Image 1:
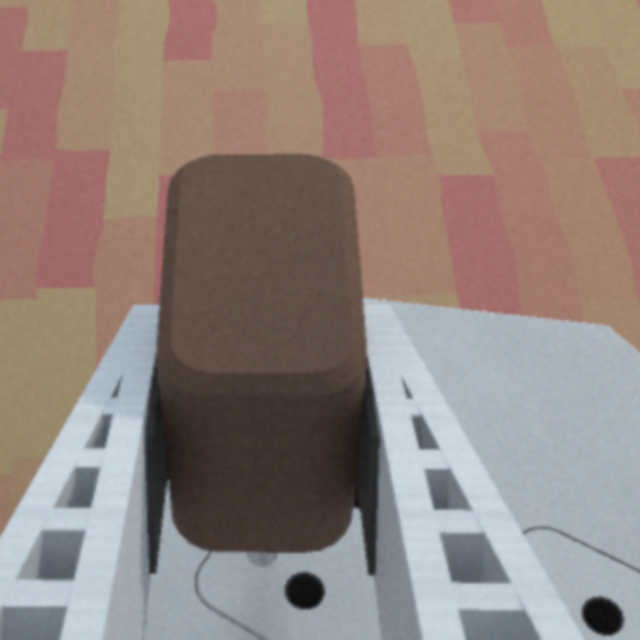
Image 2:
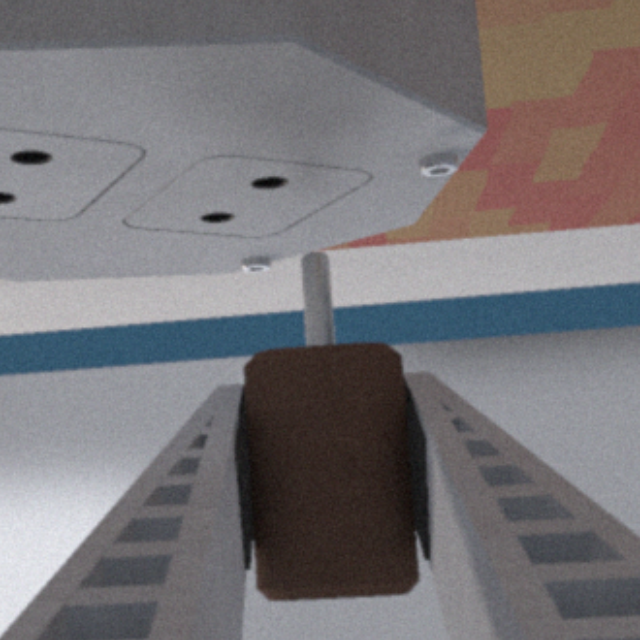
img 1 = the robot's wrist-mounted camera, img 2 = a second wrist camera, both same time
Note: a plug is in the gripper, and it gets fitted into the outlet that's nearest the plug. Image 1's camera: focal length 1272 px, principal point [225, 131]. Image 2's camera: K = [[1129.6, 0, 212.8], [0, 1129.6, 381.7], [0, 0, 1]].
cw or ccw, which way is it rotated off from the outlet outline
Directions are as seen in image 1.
ccw

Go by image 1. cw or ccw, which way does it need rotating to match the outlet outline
cw

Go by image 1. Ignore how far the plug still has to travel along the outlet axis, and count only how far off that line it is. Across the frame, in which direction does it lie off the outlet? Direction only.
left

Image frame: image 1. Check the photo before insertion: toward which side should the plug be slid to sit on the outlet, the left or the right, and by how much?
The right, 11.2 mm

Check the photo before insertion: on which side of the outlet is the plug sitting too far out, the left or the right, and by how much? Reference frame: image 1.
The left, 11.2 mm
